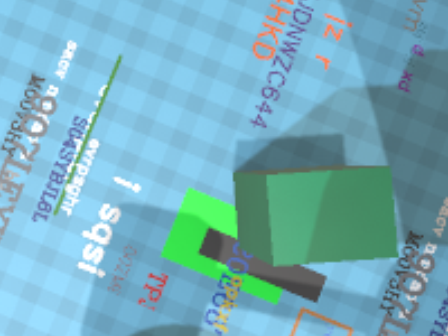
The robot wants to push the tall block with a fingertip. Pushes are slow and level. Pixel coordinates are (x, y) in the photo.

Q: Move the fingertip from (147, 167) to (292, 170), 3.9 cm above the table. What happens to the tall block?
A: It slides, and turns clockwise by about 20° (seen from above).

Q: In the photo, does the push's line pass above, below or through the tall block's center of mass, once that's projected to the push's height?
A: Above it

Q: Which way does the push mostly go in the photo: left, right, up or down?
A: right
